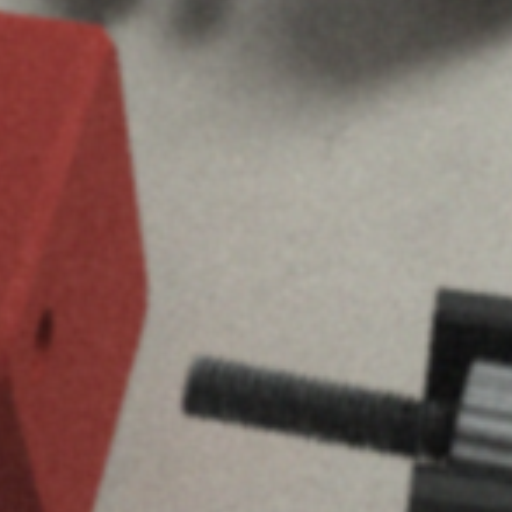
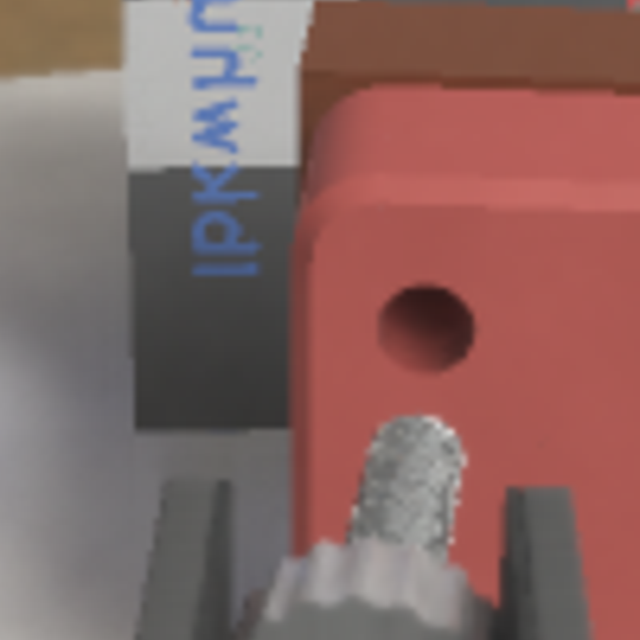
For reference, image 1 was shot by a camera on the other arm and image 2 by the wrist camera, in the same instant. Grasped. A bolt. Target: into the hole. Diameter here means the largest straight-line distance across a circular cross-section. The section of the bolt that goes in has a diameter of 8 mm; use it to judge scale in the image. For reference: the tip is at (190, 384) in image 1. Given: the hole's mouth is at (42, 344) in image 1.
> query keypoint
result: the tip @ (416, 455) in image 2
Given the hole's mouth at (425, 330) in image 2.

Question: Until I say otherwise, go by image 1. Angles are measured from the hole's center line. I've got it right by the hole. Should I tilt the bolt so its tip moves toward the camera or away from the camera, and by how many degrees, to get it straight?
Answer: Tip toward the camera, 4°
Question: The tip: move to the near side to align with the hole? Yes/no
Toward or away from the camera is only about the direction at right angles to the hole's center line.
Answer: yes
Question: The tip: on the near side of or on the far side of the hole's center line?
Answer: far side
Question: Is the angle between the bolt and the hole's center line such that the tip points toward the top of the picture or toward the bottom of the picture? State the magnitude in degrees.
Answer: 2 deg up
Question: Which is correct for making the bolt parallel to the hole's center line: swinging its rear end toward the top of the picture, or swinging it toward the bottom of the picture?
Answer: up
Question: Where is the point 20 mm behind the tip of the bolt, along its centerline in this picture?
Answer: (355, 416)
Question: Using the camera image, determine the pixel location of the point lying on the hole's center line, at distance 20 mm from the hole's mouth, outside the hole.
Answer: (209, 370)
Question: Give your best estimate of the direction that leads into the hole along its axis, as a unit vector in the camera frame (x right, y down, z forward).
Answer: [-0.99, -0.15, 0.06]
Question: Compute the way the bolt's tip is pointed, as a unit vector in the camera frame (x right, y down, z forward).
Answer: [-0.97, -0.18, 0.13]
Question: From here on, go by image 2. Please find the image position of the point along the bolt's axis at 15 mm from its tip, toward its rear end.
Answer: (397, 540)
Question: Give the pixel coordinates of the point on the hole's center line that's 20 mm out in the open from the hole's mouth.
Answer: (422, 433)
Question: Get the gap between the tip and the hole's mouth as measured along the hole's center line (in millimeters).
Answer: 17.6
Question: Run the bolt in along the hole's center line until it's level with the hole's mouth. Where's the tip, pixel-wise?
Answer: (420, 363)
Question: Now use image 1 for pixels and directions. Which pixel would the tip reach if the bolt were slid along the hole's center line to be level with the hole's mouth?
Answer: (45, 362)
